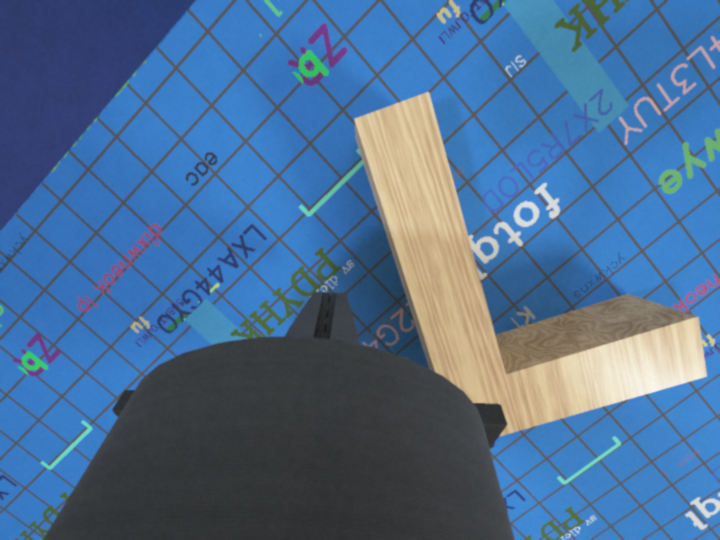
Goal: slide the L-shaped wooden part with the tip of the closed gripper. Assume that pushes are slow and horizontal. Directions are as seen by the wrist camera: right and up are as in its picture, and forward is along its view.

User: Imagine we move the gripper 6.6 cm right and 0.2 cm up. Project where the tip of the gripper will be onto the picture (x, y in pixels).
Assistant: [503, 292]

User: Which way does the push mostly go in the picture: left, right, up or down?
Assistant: right

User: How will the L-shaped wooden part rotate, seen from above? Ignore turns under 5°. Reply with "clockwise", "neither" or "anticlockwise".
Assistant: clockwise
